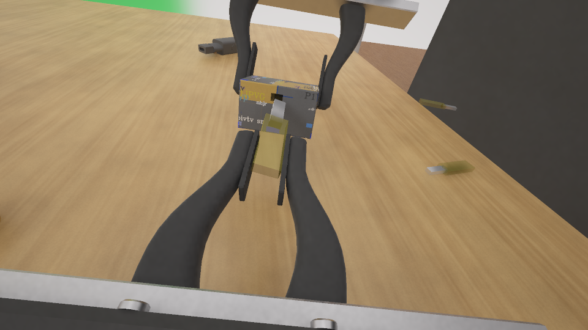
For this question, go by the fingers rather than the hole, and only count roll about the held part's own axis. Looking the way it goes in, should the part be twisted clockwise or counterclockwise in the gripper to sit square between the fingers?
It should be twisted counterclockwise in the gripper.
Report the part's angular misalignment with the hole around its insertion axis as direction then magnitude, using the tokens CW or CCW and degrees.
CW 14
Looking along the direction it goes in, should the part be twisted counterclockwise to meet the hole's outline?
Yes.
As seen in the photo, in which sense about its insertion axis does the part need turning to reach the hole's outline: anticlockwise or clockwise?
anticlockwise
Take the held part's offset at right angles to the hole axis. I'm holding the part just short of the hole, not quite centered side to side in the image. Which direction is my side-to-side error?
Rightward.
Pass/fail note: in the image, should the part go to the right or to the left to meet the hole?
To the left
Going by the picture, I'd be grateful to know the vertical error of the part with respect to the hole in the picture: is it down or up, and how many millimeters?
Down, 2 mm
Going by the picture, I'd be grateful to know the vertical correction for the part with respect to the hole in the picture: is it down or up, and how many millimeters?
Up, 2 mm
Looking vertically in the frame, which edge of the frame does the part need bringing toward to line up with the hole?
The top edge
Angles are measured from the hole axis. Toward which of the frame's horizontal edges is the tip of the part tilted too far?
Toward the top edge
